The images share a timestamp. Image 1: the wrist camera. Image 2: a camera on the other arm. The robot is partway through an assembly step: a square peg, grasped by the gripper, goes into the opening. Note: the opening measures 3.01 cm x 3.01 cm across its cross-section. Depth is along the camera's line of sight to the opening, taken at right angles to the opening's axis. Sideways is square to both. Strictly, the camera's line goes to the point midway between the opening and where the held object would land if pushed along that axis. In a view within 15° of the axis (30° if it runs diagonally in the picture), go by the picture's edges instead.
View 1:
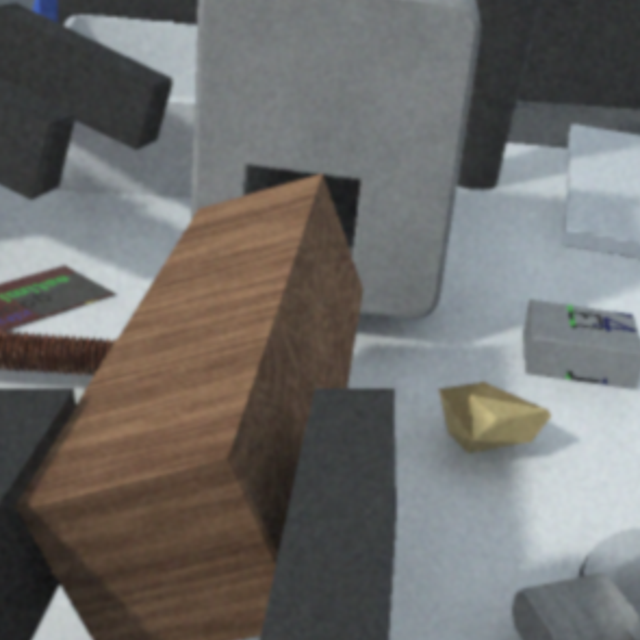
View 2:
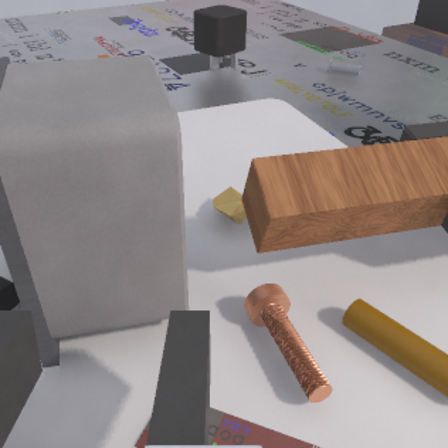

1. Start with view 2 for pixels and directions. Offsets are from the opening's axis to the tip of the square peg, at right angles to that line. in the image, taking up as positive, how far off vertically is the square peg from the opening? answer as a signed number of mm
+6.8 mm

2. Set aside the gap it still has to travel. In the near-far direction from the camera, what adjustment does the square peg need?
Move it farther from the camera.
